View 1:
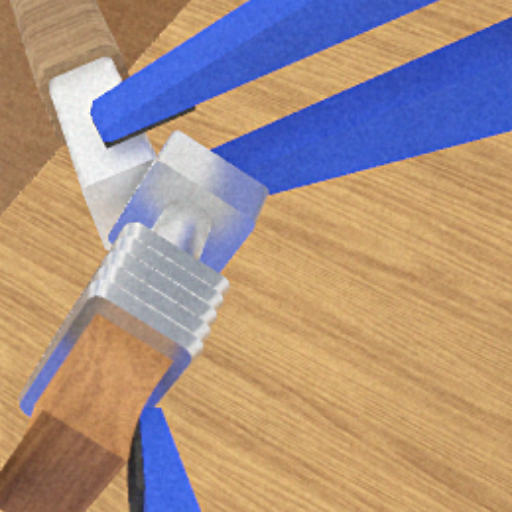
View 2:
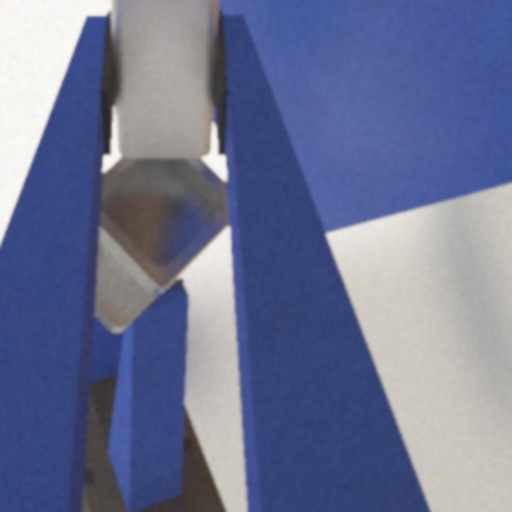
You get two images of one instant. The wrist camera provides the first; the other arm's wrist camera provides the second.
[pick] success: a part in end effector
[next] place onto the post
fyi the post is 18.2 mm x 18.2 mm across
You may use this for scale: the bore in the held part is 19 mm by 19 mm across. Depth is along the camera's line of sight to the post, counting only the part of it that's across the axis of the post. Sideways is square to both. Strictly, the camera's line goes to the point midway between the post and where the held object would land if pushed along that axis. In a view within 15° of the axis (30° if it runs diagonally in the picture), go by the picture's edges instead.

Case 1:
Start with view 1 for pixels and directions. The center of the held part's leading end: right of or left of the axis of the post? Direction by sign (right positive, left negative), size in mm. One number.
13
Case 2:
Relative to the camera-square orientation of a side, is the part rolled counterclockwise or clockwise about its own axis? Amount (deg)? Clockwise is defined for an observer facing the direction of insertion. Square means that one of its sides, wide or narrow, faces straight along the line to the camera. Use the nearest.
Clockwise, 6°
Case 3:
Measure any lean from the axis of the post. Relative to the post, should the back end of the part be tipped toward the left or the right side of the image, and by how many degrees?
Toward the right side, 28 degrees
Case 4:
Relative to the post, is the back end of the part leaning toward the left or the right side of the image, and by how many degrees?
Toward the left side, 28 degrees
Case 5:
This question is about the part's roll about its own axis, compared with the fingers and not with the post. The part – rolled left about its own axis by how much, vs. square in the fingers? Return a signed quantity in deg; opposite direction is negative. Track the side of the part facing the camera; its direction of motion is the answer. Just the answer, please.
-25
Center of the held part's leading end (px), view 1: (195, 199)
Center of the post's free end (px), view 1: (132, 206)
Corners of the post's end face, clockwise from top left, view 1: (80, 188), (158, 156), (181, 224), (107, 254)
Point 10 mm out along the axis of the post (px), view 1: (140, 228)
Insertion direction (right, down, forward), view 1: [-0.14, -0.64, 0.76]
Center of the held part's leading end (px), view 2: (161, 202)
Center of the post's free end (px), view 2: (164, 123)
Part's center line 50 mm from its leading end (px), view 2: (143, 243)
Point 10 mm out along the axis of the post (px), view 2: (164, 157)
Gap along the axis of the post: 8 mm
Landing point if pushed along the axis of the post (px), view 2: (161, 174)
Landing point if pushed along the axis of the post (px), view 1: (187, 182)
